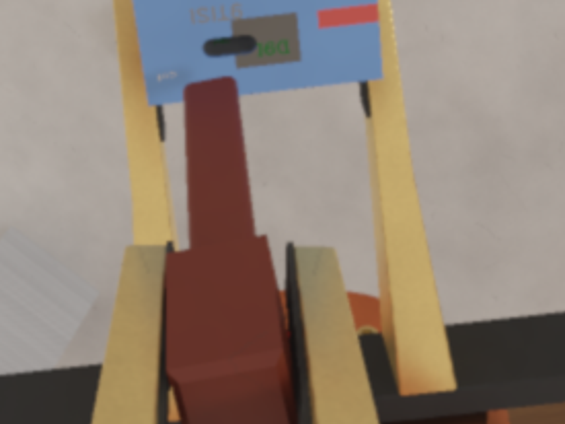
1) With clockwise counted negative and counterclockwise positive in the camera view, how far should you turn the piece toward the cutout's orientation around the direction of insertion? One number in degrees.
-5°
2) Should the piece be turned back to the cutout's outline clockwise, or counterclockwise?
clockwise
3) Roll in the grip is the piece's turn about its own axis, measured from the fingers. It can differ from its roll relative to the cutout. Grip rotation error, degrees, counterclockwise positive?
+12°
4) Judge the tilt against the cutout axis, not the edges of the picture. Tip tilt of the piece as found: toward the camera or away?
As found, the tip is tilted 2° away from the camera.
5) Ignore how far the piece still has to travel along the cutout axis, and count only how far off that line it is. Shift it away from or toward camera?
Toward
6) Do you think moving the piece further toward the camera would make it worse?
No
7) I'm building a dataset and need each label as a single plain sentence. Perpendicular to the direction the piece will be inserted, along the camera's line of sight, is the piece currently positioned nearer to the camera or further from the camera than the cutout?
It is positioned further from the camera.
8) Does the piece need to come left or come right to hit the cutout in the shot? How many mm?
Right, 3.6 mm
